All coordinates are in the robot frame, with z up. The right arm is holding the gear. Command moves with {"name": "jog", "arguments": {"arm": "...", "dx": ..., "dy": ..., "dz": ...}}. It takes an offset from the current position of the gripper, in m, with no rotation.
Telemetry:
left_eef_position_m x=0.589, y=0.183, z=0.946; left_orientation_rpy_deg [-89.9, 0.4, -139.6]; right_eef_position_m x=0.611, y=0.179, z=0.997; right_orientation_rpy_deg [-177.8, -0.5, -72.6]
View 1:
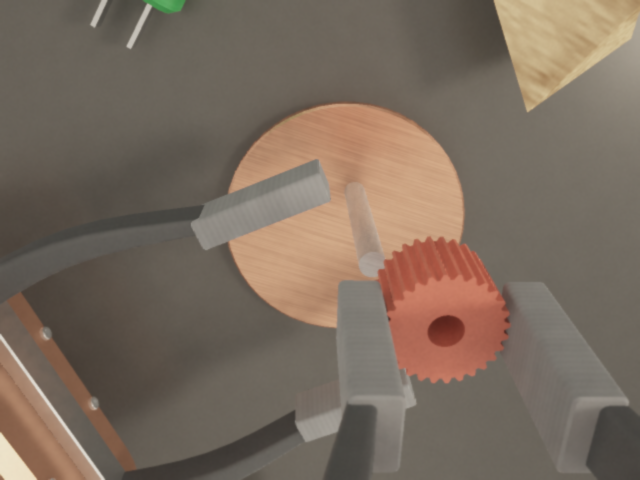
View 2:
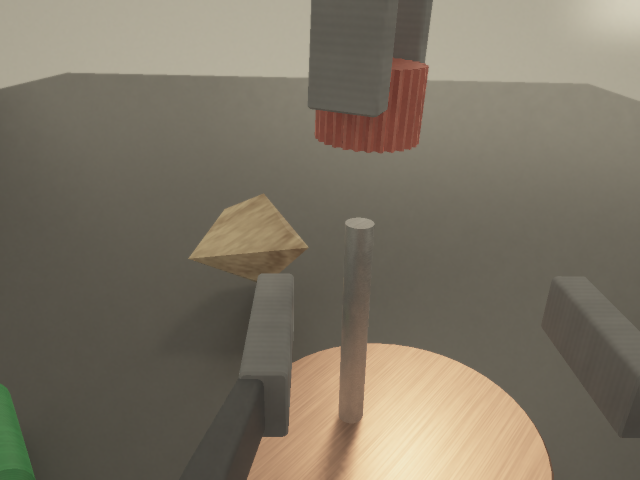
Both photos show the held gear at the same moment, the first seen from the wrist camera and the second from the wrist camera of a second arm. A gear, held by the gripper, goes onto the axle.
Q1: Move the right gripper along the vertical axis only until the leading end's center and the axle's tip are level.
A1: {"name": "jog", "arguments": {"arm": "right", "dx": 0.000, "dy": 0.000, "dz": -0.020}}
